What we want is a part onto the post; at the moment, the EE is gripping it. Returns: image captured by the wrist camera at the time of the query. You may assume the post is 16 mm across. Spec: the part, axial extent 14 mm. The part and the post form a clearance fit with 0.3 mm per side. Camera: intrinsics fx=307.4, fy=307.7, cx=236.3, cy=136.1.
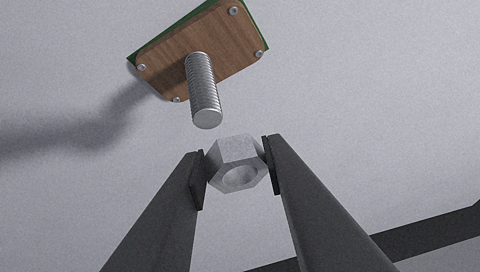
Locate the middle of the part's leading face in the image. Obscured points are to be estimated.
[232, 152]
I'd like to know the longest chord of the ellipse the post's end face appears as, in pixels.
29 px
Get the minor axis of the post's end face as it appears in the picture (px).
19 px
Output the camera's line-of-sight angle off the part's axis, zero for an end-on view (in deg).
55°
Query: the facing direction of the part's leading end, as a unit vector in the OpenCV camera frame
[-0.26, -0.74, 0.61]
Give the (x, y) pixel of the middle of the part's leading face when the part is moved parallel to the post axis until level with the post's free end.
[225, 122]
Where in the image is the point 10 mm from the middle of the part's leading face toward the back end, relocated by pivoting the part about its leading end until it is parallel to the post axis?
[236, 170]
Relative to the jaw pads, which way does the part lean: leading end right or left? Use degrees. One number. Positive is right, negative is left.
-8
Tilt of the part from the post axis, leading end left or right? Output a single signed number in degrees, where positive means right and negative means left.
-4
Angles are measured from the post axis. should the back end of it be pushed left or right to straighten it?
left
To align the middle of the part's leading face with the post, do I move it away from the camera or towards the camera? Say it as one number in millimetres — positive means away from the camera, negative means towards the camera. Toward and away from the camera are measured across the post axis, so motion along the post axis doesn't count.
-4
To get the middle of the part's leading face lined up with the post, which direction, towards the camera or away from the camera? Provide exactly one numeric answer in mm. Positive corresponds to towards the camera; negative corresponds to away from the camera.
4
